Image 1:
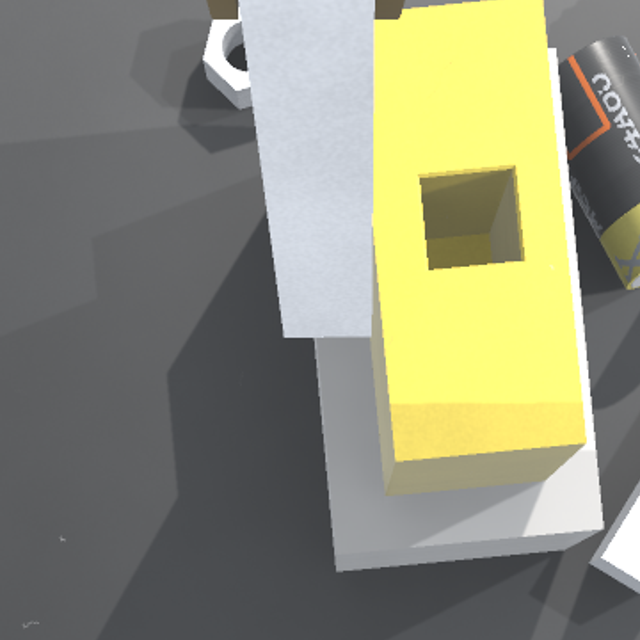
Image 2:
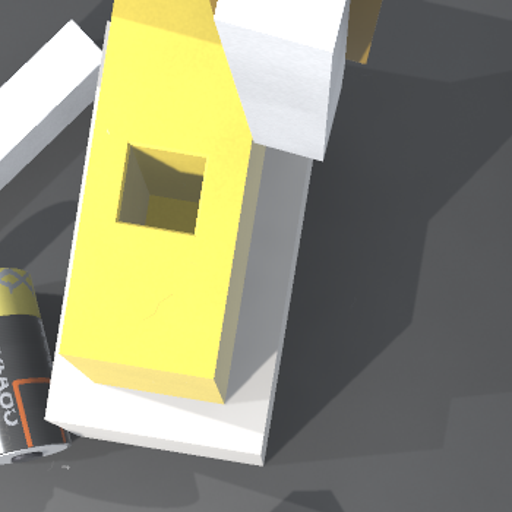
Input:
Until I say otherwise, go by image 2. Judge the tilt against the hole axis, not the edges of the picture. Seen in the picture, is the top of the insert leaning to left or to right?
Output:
left

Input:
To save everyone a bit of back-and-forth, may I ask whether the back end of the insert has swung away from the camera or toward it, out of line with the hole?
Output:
Toward

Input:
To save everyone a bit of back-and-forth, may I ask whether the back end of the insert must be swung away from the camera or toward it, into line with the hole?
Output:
Away

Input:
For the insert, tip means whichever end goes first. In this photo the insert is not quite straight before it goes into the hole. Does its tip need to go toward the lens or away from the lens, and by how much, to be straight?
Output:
Toward the lens, 11.8°

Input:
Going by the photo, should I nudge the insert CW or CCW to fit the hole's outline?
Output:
Nudge it 5.4° CCW.

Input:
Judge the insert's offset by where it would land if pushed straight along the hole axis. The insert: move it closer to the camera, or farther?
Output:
Closer

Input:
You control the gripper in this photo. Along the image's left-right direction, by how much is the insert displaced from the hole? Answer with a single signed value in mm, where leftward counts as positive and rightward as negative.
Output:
-30 mm

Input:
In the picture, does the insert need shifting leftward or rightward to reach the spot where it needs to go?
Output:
It needs shifting leftward.

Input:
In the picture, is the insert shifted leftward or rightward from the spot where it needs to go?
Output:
It's shifted rightward.
